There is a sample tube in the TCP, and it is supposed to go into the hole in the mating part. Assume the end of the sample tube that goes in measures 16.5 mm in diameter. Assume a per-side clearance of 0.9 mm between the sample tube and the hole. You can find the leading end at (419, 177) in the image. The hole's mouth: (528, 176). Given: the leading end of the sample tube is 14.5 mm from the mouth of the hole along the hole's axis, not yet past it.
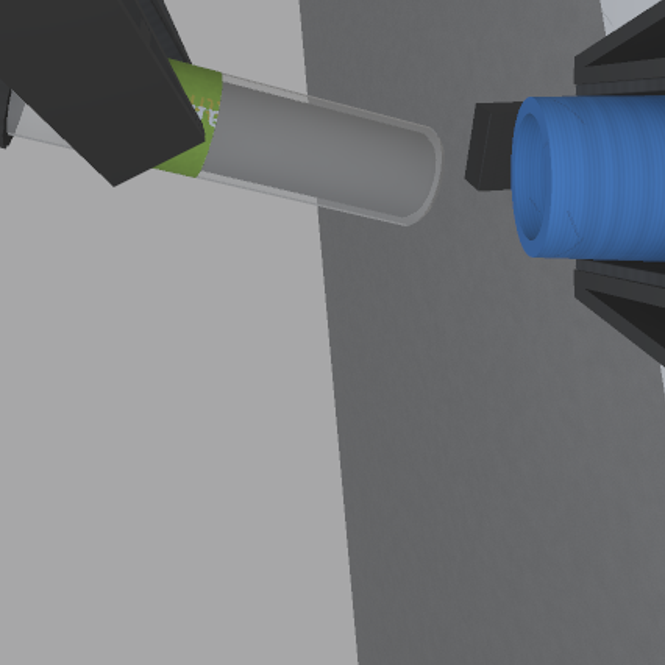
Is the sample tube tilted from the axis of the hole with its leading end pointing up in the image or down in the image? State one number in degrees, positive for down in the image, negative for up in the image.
12
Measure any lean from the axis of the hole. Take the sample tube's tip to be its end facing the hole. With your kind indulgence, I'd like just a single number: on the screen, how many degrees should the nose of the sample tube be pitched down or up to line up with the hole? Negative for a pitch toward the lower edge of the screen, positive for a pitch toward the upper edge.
+12°
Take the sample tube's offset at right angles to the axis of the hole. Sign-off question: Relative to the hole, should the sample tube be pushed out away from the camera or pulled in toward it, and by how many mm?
In toward the camera, 8.7 mm
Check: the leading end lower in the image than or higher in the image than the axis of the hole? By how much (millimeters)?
lower, 0.2 mm
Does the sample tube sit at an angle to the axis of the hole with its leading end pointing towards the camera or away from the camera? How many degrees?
away, 22 degrees
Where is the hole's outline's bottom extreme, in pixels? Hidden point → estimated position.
(529, 240)
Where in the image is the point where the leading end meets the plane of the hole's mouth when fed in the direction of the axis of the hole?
(515, 178)
